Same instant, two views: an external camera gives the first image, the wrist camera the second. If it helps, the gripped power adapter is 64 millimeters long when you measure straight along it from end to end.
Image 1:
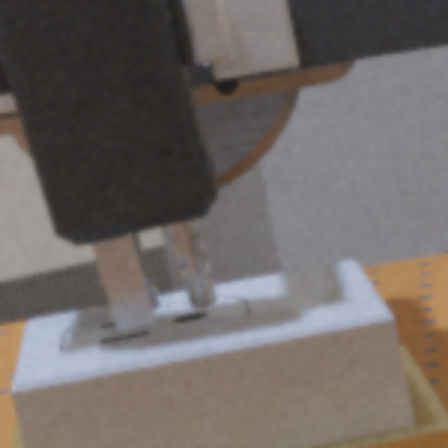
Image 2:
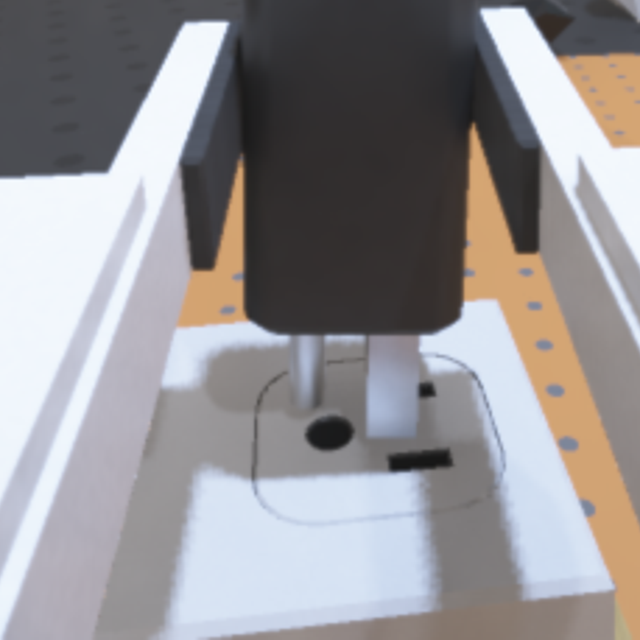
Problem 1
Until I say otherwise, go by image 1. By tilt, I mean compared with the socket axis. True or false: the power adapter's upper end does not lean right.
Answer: true
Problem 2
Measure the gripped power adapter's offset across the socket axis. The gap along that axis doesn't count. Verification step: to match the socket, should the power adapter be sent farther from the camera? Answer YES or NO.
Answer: YES
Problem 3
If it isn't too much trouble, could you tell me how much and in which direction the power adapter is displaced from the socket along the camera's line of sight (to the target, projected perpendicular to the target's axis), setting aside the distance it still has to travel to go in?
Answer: 3.1 mm toward the camera
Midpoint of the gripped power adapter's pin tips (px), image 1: (170, 312)
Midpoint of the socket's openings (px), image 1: (155, 323)
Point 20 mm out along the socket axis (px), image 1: (130, 210)
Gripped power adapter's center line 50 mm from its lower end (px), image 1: (84, 22)
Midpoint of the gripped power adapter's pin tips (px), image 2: (350, 400)
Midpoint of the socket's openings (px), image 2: (374, 428)
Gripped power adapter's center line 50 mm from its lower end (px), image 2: (357, 41)
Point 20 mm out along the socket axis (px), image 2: (367, 290)
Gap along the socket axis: 2.0 mm
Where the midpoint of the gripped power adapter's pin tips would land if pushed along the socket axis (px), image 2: (351, 413)
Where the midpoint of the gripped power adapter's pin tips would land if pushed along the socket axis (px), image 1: (172, 324)
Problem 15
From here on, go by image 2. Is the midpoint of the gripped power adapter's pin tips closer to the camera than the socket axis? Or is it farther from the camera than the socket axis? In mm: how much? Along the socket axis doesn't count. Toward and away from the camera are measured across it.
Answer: Farther, 3.0 mm
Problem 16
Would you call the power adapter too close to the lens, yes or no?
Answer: No
